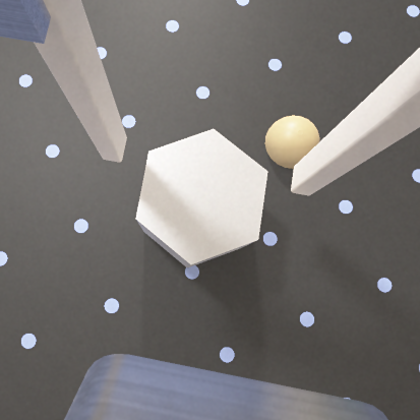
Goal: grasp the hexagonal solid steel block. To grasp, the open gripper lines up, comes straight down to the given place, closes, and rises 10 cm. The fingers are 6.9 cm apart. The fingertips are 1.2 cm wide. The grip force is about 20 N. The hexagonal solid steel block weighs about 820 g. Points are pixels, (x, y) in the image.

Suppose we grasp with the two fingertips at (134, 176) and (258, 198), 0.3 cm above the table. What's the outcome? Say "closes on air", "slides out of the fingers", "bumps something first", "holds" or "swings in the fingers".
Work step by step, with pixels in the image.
Way in: clear.
The fingers overlap it by 4.0 cm from their tips.
Width at the pads: 5.3 cm
Once gripped, the pads press on it head-on.
Weight: about 820 g
Center of mass: (199, 204), 1.4 cm horizontally from the middle of where it's gripped
The pads can hold that.
Answer: holds
